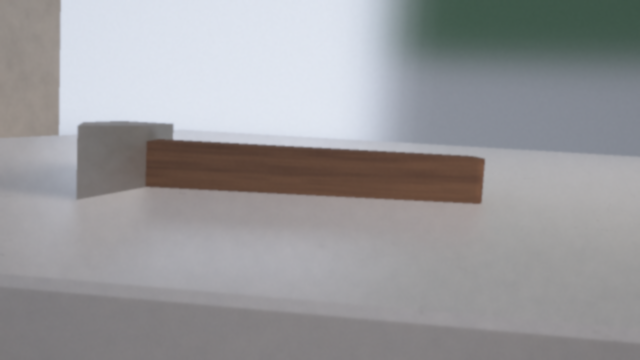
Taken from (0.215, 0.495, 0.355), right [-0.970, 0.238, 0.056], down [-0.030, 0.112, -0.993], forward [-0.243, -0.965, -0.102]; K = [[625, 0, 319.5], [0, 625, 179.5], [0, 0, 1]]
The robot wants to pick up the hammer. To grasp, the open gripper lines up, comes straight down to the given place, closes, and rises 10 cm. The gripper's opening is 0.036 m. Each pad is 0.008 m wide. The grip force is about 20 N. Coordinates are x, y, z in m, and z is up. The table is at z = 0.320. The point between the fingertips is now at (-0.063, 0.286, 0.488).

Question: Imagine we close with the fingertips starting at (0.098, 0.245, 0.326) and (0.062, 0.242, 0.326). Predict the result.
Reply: A finger hits the hammer on the way in.
